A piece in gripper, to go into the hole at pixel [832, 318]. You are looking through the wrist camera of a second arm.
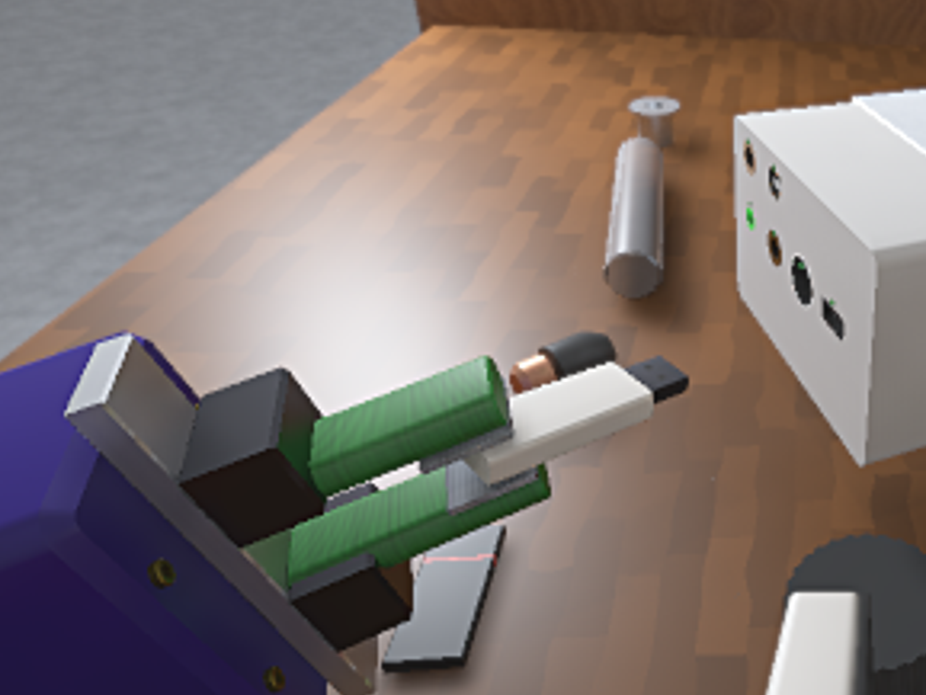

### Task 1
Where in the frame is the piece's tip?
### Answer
(674, 372)
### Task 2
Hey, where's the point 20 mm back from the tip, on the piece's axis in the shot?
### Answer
(602, 400)
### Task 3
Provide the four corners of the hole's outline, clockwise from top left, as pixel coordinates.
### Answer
(823, 299), (842, 322), (841, 338), (822, 315)
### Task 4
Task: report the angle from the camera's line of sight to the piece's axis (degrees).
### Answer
60
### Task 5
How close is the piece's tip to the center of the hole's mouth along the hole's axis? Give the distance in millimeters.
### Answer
47 mm
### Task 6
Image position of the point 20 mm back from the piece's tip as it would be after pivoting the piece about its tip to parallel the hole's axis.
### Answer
(591, 392)
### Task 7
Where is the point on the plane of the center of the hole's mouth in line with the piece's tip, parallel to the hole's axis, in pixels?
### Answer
(844, 333)
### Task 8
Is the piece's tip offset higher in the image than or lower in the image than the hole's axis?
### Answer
lower
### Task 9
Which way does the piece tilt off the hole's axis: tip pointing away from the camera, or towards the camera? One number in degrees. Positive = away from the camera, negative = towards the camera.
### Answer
20
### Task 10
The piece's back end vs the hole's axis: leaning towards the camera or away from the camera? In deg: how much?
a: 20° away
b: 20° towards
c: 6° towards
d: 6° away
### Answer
b
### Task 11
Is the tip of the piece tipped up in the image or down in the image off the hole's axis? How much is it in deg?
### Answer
7° up
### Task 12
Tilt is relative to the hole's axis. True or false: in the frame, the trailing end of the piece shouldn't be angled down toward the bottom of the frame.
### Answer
True
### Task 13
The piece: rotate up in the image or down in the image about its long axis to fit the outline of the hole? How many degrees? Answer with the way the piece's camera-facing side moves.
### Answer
Unclear from this view: somewhere between 24° up and 8° down. I'd look again from closer, or from another side.
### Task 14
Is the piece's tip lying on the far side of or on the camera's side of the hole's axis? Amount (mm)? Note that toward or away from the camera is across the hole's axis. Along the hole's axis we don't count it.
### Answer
Unclear from this view: somewhere between 13 mm to the camera's side and 2 mm to the camera's side. A closer look or another angle would help.
